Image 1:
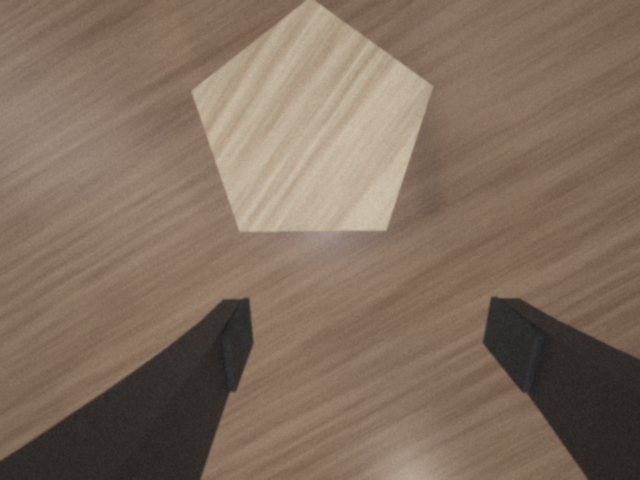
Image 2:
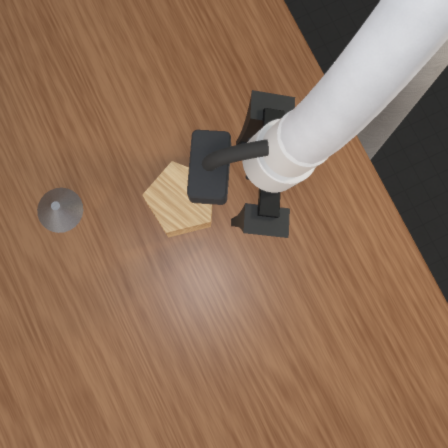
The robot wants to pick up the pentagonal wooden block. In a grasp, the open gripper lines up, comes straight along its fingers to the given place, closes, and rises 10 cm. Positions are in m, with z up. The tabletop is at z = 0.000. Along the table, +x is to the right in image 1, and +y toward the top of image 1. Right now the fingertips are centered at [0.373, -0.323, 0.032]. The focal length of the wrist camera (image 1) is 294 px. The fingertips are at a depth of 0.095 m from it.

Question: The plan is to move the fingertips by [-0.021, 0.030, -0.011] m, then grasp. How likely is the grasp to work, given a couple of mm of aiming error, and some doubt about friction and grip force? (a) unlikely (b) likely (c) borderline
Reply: b

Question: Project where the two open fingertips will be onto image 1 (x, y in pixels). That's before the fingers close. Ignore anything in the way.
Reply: [200, 229] and [410, 227]

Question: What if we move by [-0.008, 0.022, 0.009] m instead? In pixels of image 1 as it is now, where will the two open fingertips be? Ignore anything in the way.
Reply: [216, 256] and [474, 254]

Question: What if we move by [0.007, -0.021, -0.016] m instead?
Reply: [280, 362] and [479, 362]
